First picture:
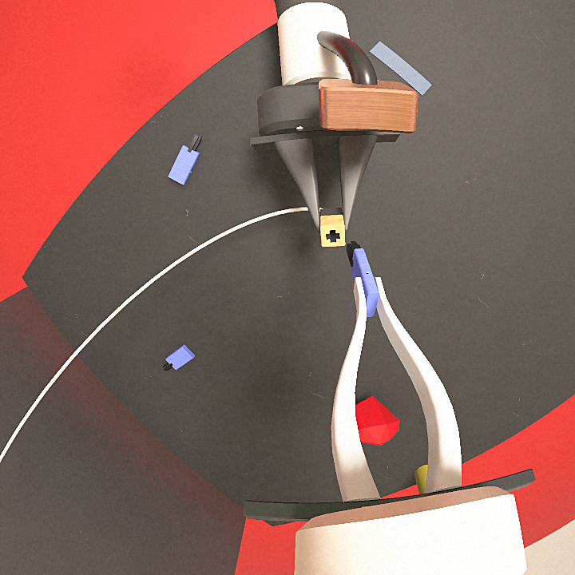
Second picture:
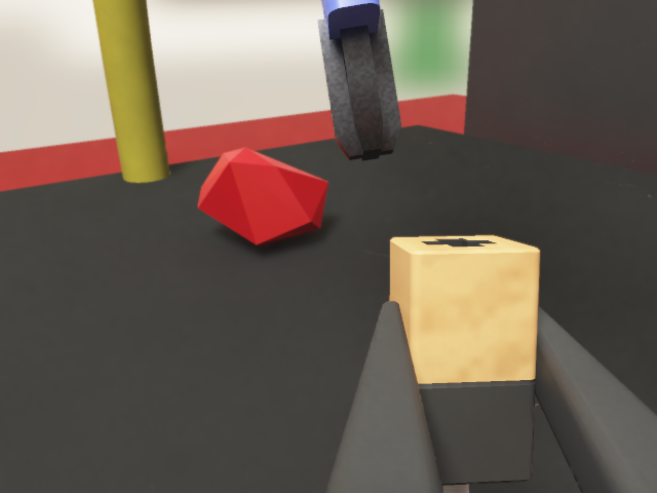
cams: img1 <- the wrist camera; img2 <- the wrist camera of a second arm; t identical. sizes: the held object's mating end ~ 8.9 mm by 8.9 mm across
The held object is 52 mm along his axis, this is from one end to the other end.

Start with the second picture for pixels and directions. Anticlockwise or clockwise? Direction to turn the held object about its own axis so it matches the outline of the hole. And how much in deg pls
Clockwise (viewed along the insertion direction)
5° anticlockwise
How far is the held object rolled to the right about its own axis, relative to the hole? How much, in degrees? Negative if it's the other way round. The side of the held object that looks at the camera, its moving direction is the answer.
-5
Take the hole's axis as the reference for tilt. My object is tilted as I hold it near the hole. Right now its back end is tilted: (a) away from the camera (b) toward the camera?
a
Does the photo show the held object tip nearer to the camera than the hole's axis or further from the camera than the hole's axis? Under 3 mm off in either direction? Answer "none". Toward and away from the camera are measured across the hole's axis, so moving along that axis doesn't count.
none
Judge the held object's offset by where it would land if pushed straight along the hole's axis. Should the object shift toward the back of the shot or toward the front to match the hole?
Toward the back
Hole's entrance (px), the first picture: [332, 236]
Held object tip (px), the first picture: [351, 244]
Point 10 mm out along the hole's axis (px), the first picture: [333, 243]
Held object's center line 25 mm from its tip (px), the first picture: [360, 271]
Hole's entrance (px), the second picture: [458, 242]
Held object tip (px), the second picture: [371, 155]
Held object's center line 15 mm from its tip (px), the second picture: [354, 48]
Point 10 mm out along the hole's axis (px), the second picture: [459, 169]
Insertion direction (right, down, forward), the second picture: [0.01, 0.99, 0.12]
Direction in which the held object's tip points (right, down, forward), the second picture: [0.15, 0.99, -0.06]
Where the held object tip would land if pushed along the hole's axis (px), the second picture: [371, 243]
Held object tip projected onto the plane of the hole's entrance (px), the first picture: [350, 236]
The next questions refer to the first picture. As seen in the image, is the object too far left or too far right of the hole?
Too far right
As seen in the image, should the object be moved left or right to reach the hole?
Left
